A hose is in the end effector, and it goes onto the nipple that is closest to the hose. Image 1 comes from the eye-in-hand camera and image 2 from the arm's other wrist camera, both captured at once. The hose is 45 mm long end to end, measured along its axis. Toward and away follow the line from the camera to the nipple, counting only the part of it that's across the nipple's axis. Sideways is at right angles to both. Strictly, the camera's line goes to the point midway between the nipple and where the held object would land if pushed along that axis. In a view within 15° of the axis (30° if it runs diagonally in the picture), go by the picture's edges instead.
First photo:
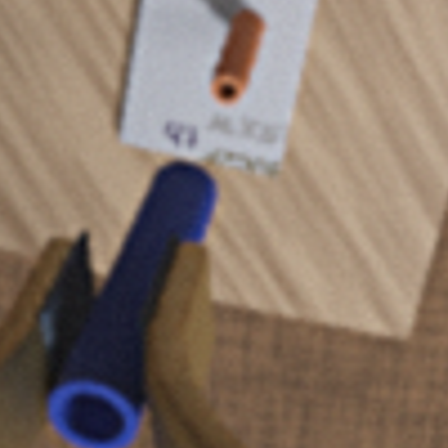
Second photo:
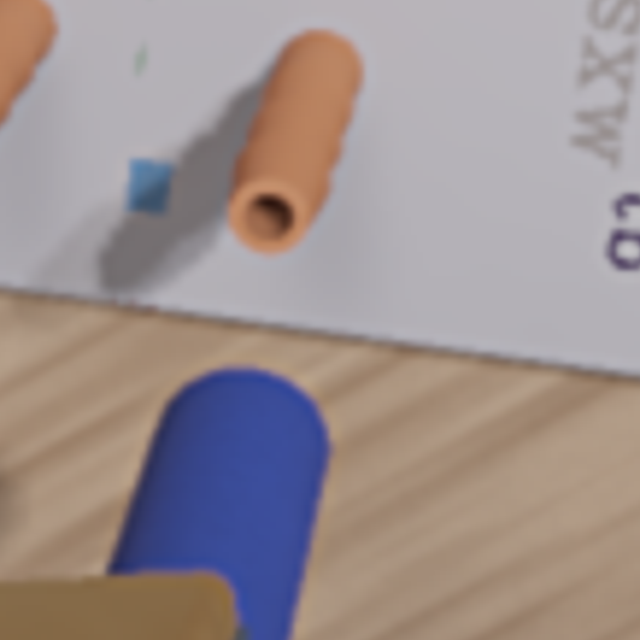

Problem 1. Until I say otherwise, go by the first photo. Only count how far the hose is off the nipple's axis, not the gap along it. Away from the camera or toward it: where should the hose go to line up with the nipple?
Toward it

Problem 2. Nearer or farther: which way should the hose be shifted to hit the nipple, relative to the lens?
Nearer

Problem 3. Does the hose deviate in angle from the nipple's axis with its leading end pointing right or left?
Right

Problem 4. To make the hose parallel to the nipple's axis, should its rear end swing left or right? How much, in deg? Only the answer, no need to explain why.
2° right

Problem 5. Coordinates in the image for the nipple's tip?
(226, 91)

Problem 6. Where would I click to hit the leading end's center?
(185, 189)

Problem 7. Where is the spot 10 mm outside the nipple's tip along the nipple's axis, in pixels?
(216, 121)

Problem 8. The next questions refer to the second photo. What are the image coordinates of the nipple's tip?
(269, 217)

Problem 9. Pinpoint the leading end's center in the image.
(242, 444)

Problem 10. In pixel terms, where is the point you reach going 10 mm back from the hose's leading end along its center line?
(213, 547)

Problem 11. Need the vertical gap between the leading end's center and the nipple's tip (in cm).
2.6

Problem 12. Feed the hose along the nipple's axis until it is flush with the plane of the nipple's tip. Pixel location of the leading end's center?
(303, 245)

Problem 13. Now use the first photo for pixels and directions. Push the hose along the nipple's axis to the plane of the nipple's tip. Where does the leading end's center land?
(214, 102)
